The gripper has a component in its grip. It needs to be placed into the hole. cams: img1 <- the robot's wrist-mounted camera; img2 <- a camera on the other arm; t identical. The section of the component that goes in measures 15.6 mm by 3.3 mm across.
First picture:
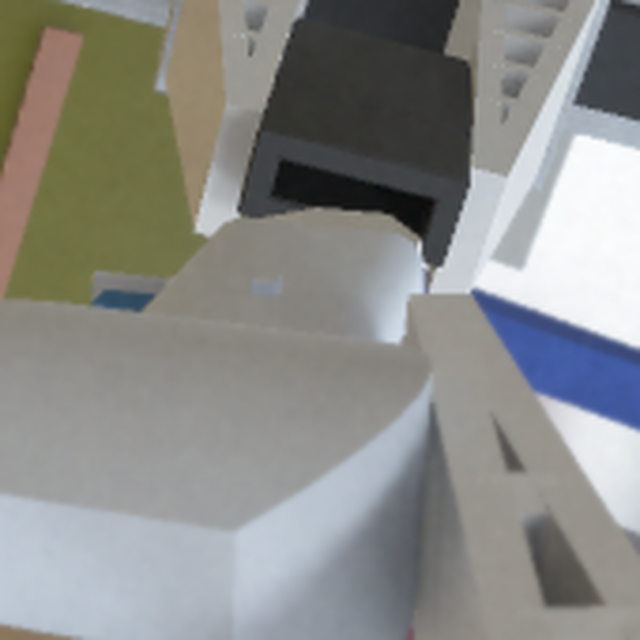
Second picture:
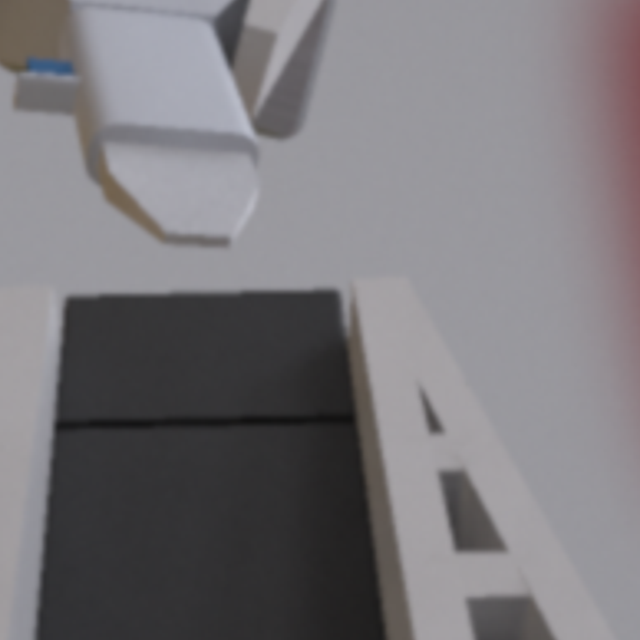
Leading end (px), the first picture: (352, 218)
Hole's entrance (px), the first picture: (351, 198)
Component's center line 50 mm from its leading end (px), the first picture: (178, 460)
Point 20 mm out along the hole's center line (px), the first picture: (338, 275)
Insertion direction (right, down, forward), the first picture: [0.18, -0.49, 0.86]
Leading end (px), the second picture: (197, 240)
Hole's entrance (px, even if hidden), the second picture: (203, 336)
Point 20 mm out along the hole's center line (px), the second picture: (200, 194)
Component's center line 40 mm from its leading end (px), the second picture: (134, 35)
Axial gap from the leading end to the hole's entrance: 20.8 mm
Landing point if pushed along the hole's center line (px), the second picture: (200, 388)
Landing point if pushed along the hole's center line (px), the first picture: (364, 143)
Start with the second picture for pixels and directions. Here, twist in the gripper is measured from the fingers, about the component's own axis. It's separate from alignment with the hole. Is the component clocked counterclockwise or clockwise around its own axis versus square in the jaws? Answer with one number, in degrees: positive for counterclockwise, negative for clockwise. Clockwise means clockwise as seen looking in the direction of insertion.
-1
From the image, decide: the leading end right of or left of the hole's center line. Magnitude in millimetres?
Left, 0.3 mm
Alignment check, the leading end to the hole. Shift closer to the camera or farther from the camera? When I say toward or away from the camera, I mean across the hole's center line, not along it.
Closer
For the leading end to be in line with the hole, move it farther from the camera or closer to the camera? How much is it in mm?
Closer, 6.1 mm
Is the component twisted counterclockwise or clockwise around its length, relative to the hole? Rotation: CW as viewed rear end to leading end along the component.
Counterclockwise
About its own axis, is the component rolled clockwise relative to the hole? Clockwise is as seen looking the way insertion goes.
No
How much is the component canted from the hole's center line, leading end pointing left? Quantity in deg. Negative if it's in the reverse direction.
-10
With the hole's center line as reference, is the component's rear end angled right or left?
Left
